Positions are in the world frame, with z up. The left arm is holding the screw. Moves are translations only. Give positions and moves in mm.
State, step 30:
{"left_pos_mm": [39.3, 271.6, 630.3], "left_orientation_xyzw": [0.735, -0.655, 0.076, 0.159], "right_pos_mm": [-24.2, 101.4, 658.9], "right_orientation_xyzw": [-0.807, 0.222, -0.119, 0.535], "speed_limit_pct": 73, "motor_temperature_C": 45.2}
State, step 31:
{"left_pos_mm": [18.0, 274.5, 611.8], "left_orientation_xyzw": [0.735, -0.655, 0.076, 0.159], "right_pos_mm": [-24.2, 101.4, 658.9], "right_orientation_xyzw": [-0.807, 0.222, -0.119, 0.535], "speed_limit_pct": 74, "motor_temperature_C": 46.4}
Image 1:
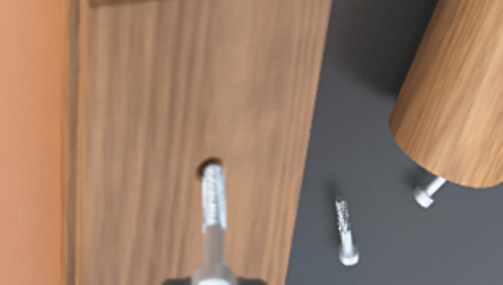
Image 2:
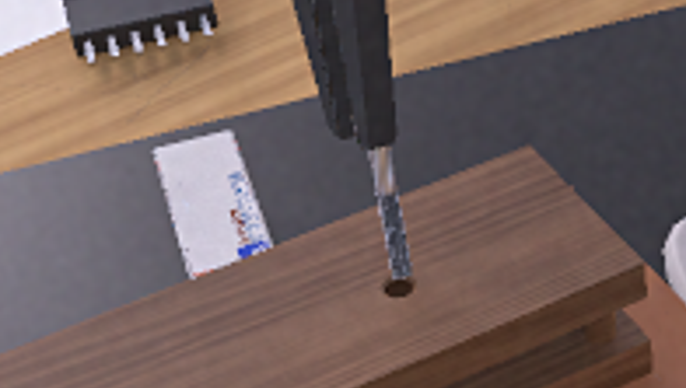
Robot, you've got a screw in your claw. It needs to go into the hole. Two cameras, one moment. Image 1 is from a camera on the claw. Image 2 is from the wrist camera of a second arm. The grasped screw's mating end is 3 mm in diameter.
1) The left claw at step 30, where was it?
[39.3, 271.6, 630.3]

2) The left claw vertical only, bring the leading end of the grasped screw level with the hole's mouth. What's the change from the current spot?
[0.0, 0.0, -1.6]

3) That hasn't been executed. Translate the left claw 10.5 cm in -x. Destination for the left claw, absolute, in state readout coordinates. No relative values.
[-87.0, 274.5, 611.8]
